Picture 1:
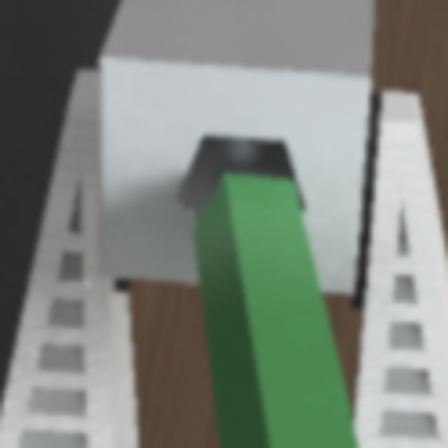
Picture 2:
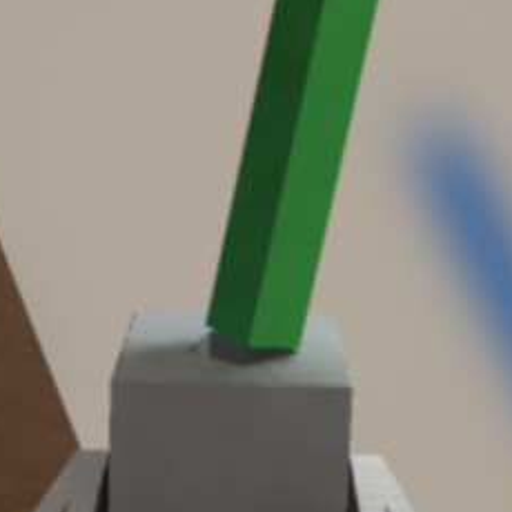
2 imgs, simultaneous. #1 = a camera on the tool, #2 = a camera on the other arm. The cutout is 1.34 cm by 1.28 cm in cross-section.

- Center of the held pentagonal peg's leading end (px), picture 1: [251, 219]
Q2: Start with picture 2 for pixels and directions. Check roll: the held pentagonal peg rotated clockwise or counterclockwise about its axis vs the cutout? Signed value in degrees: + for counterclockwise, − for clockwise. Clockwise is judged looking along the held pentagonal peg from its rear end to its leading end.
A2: -7
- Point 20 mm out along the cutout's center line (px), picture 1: [220, 298]
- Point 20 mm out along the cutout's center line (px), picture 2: [247, 183]
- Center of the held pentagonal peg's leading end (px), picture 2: [253, 333]
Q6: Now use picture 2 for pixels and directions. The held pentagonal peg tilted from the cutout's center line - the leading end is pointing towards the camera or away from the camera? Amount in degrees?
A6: 2° towards
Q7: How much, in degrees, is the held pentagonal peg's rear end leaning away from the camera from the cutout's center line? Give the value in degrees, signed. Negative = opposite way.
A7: 2
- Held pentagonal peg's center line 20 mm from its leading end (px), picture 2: [289, 170]
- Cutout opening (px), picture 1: [241, 187]
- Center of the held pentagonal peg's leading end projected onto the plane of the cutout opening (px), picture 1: [253, 207]
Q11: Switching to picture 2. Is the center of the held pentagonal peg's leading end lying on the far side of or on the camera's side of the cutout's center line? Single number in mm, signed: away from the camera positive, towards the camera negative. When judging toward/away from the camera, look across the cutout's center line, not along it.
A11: -2
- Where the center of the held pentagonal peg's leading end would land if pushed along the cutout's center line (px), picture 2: [253, 352]
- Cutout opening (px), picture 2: [242, 345]
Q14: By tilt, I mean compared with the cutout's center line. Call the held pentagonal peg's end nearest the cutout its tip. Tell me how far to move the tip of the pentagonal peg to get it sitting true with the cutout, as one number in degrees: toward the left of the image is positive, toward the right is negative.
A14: -10°
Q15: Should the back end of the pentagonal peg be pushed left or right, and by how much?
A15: Left, 10°
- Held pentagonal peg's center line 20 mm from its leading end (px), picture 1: [272, 328]
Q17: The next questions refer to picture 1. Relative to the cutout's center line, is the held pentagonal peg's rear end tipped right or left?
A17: Right
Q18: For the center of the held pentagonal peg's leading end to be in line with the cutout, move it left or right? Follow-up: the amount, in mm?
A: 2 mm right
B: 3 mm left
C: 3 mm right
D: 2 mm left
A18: D
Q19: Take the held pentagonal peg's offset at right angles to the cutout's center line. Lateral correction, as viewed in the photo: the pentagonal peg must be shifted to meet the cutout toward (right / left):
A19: Left
